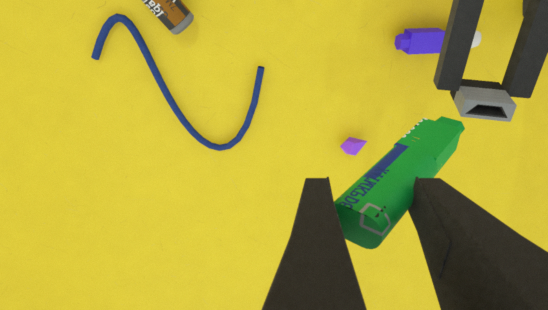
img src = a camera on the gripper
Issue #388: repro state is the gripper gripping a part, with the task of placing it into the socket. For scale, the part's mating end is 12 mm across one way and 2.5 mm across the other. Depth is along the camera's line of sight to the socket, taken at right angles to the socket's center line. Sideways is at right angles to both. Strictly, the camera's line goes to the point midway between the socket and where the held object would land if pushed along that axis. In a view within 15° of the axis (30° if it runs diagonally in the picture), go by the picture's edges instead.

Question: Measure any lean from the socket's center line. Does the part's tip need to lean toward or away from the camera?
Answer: It needs to lean toward the camera.
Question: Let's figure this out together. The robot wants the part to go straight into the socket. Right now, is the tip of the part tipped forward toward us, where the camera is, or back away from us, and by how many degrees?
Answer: Back away from us, 18 degrees.
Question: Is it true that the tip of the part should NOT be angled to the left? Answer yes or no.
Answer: no
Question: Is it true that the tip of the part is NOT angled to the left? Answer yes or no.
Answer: yes
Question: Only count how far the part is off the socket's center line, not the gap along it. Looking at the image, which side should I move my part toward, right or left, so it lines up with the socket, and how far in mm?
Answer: Right, 13.8 mm
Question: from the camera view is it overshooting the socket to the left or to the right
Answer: to the left
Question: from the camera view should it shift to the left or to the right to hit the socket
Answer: to the right
